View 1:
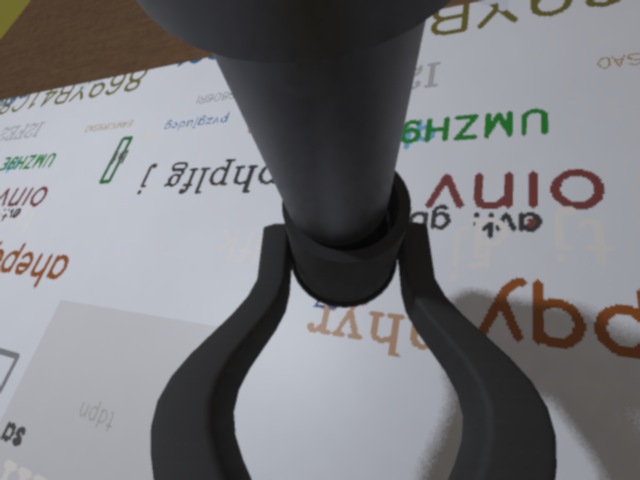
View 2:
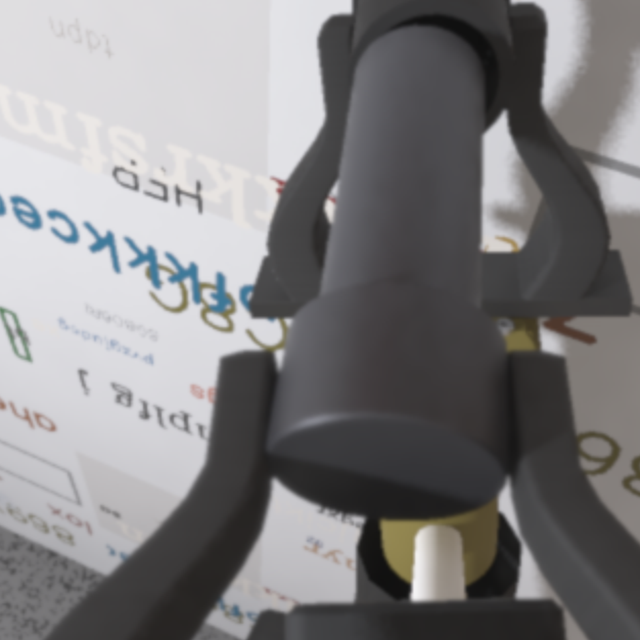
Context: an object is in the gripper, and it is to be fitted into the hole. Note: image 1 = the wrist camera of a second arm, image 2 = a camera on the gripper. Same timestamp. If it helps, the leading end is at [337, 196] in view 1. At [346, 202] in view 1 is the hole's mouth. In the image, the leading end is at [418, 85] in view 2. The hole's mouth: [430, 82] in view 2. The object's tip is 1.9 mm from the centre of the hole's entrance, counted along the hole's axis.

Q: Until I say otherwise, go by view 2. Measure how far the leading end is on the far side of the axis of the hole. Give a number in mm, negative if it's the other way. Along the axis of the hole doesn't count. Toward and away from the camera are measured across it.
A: -0.4

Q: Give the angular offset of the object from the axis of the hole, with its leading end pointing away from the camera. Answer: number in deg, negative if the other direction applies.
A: -8.2

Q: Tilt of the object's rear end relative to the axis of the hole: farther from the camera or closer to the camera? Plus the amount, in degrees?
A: farther, 8.2 degrees

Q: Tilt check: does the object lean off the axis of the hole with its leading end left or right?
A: right

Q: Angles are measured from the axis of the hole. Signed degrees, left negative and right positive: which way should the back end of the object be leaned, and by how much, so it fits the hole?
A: +2.7°
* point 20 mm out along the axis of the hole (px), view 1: [348, 148]
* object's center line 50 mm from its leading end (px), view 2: [400, 299]
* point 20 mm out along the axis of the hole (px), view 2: [430, 142]
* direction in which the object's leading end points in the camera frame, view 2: [0.11, -0.84, 0.53]
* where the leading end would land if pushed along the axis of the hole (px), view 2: [419, 80]
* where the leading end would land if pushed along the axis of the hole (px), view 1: [337, 200]

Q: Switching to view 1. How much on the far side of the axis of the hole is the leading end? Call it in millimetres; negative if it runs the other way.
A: 0.4

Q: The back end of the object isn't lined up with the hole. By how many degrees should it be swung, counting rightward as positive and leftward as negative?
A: +2.8°

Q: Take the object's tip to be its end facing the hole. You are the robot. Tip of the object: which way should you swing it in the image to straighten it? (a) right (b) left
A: b
